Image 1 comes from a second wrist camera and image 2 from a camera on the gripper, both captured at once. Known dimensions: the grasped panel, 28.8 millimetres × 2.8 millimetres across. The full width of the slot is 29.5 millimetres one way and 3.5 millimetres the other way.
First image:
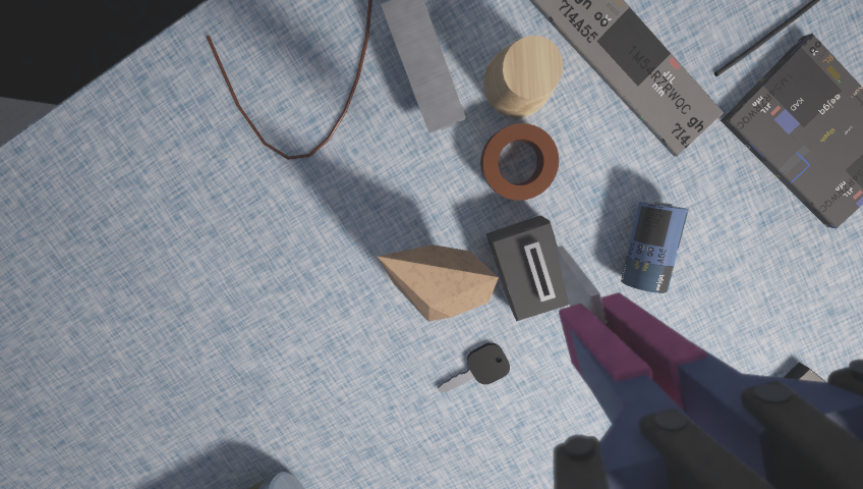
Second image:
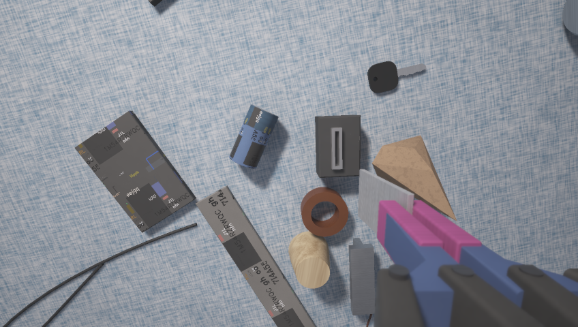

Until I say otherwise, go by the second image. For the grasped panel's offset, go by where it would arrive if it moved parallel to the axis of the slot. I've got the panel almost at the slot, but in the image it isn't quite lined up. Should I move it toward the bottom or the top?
top
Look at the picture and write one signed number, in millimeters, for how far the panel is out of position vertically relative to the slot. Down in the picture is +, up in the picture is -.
+17.0 mm
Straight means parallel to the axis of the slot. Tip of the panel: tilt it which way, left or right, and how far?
6° to the right
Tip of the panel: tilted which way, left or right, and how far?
6° to the left
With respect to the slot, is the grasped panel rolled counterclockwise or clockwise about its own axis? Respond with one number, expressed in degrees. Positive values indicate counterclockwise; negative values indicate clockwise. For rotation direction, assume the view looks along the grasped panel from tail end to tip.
-2
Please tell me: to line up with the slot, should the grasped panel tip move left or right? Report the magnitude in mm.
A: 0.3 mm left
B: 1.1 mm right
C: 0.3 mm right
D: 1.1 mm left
D
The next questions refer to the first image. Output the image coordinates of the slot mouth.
(540, 272)
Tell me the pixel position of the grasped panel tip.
(567, 279)
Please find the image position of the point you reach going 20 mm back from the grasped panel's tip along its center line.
(578, 298)
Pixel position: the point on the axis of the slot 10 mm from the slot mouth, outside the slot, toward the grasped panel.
(544, 277)
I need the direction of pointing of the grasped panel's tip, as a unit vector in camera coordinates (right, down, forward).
[0.11, -0.24, 0.96]
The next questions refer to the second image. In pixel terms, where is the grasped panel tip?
(360, 192)
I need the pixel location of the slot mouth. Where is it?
(337, 148)
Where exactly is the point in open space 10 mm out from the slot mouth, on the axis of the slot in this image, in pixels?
(339, 150)
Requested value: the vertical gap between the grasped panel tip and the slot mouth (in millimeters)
69.6 mm
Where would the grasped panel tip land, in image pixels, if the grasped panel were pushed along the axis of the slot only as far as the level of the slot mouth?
(337, 168)
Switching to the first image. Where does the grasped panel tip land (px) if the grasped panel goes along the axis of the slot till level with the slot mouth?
(530, 244)
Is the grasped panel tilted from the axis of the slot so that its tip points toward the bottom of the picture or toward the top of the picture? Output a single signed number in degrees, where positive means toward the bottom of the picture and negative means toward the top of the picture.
-2
